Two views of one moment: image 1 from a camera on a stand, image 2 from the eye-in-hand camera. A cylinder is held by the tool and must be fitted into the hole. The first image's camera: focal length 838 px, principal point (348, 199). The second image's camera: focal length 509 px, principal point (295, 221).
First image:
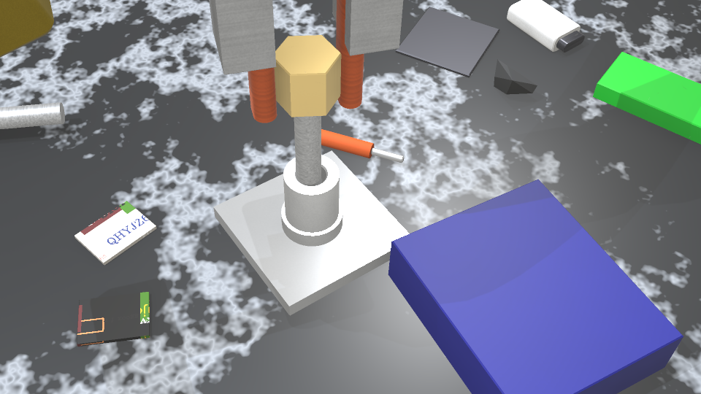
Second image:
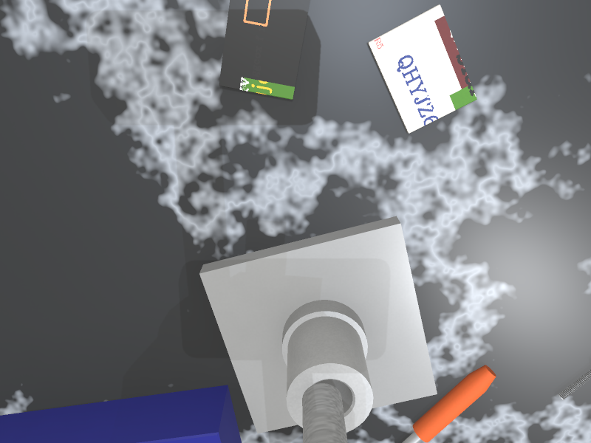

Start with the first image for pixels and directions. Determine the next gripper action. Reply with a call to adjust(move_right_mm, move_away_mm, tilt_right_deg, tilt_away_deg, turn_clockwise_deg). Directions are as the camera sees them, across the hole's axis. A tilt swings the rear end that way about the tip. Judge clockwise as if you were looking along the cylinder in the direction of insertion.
adjust(1.3, 3.0, 0, 0, 0)
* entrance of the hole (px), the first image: (311, 173)
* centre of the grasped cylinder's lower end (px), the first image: (308, 175)
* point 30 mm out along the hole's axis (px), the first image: (310, 127)
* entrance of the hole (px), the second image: (329, 400)
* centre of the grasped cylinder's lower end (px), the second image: (321, 399)
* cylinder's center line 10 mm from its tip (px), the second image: (323, 423)
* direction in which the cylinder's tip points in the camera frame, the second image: [0.00, -0.33, 0.95]
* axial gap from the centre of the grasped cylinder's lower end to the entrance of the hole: 2.4 mm
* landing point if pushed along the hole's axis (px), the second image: (321, 394)
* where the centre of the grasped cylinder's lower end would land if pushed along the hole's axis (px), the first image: (308, 178)

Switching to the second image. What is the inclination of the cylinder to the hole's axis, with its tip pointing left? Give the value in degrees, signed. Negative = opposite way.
0.0
